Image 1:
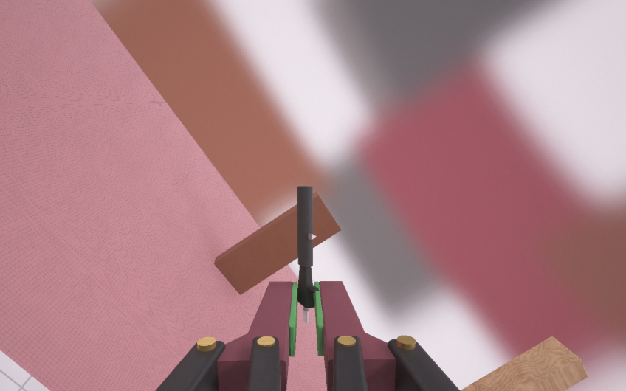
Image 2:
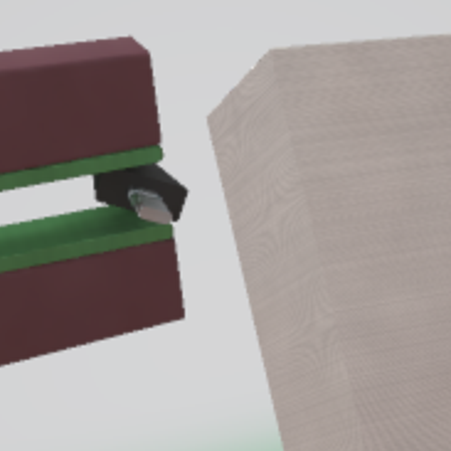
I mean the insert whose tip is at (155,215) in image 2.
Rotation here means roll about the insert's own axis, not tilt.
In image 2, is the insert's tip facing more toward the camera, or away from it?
toward
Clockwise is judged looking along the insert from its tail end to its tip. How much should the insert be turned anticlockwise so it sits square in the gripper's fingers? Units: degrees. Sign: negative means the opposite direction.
-26
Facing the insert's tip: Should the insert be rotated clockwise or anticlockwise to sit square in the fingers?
anticlockwise
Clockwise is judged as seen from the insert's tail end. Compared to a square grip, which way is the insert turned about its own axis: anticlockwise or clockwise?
anticlockwise
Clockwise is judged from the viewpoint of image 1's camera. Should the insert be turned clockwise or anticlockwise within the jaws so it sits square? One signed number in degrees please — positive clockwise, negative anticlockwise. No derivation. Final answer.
26
